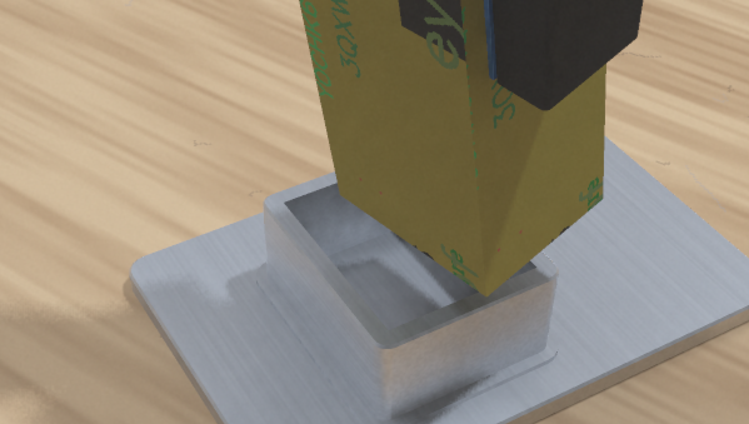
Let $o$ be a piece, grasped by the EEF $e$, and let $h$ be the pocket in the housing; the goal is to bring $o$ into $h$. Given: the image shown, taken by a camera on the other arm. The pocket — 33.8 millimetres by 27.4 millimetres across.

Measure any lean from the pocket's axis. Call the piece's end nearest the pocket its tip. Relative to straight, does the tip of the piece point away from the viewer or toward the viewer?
away
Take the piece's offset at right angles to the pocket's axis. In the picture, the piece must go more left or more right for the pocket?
More left
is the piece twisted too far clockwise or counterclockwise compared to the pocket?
counterclockwise
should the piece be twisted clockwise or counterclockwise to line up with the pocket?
clockwise
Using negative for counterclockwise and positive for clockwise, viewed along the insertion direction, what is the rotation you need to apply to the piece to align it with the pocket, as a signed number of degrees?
+12°
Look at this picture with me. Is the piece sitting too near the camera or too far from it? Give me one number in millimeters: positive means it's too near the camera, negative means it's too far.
+4.9 mm
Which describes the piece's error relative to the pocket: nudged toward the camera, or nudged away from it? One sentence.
It's nudged toward the camera.
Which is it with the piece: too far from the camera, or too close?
Too close to the camera, 4.9 mm.
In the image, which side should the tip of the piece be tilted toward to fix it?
Left
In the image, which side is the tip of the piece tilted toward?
Right
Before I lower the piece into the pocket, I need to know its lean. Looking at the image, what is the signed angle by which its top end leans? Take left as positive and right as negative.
8°
